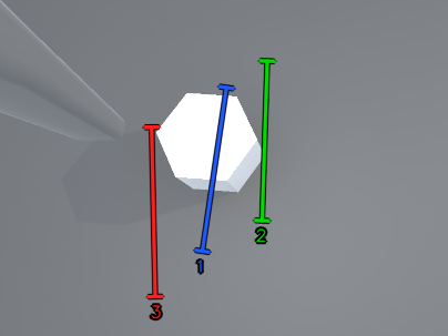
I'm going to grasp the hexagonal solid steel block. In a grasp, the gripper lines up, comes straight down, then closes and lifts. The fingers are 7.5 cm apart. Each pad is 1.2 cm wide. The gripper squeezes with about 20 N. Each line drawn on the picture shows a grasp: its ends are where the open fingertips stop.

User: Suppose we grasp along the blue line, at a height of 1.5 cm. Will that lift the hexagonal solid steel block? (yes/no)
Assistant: yes
